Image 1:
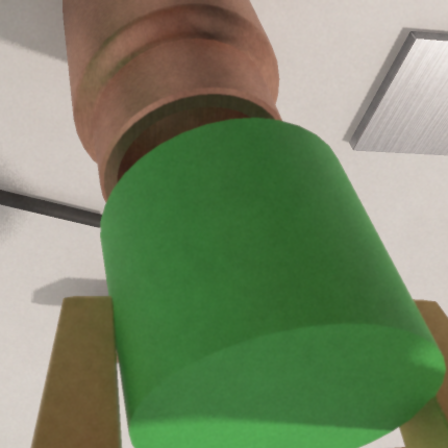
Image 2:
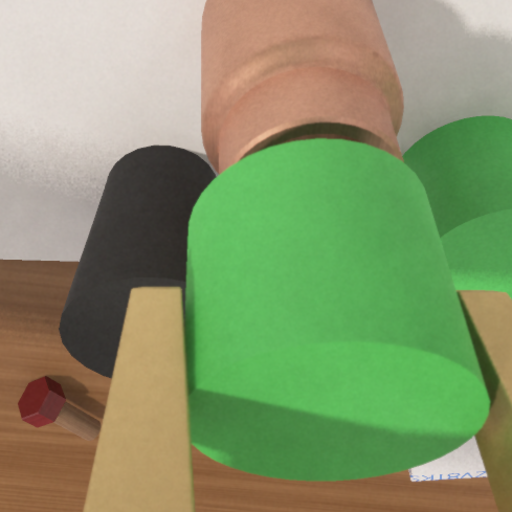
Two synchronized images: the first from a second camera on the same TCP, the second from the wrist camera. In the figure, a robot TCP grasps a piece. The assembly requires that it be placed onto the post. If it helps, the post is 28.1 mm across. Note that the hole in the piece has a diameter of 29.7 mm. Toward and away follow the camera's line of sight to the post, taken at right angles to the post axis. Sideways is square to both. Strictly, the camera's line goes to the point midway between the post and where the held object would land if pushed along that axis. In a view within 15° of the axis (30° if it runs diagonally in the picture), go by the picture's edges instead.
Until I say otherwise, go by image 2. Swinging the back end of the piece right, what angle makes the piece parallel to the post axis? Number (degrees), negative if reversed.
0.9
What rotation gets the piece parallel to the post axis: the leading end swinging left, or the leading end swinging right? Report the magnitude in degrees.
Left, 0.9°
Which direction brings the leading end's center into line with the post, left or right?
Right
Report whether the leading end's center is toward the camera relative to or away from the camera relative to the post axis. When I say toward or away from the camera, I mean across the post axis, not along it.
Toward
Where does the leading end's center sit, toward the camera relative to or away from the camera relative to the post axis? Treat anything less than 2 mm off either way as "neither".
neither
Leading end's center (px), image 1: (219, 220)
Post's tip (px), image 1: (194, 174)
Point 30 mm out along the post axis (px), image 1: (240, 340)
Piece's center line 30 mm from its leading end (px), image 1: (279, 409)
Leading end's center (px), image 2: (304, 233)
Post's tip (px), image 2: (310, 195)
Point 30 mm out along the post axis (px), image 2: (336, 357)
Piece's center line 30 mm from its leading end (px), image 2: (326, 419)
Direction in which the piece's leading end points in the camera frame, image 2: [0.07, -0.79, 0.61]
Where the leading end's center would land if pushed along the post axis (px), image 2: (298, 191)
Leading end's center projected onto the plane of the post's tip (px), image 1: (206, 177)
